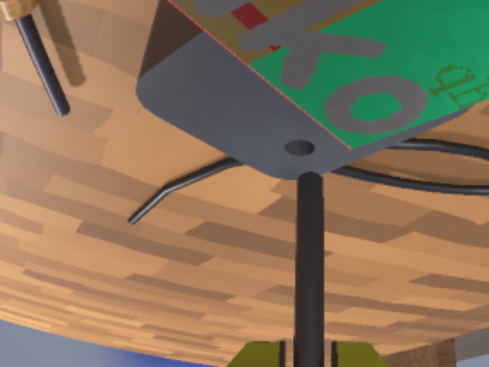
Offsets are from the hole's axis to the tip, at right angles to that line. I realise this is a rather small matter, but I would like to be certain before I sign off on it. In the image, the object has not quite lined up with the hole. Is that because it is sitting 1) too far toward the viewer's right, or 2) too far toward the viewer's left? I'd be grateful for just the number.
1

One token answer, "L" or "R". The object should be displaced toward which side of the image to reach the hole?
L
